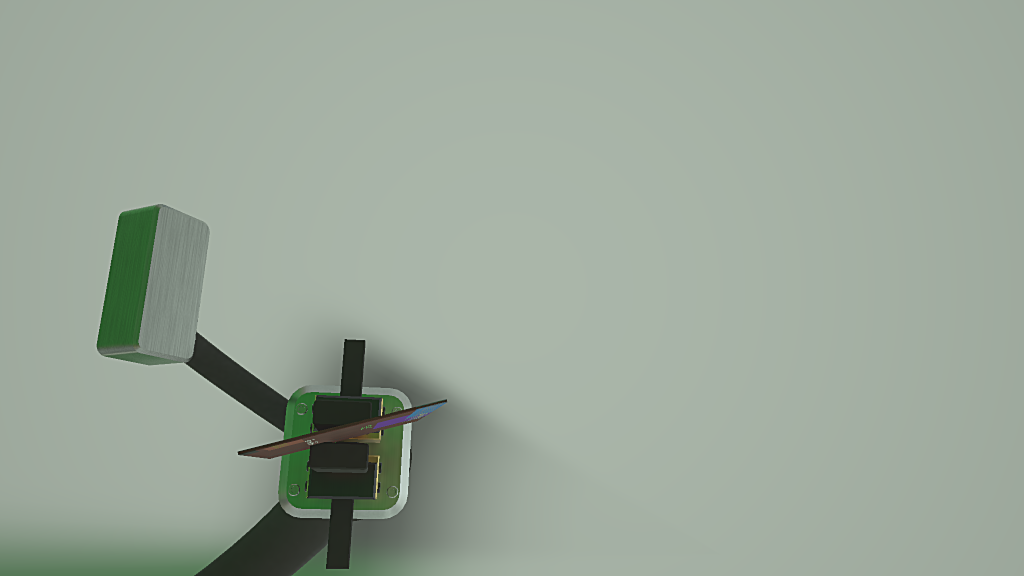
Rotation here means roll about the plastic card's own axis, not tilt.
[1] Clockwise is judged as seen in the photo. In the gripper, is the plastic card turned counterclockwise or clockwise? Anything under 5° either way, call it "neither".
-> counterclockwise
